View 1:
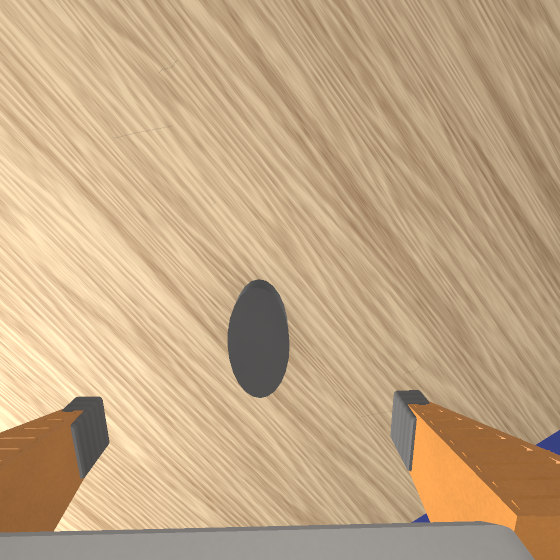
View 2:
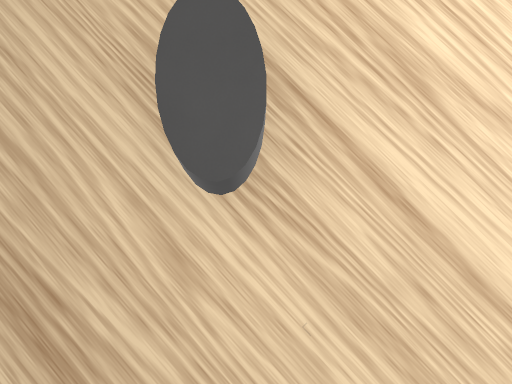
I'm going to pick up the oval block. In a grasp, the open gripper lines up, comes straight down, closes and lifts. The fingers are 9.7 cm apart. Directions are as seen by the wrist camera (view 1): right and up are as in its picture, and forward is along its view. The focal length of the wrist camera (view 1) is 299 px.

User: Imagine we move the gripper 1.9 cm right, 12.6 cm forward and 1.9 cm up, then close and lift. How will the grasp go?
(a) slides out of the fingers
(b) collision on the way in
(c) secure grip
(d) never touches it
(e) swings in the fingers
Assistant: c
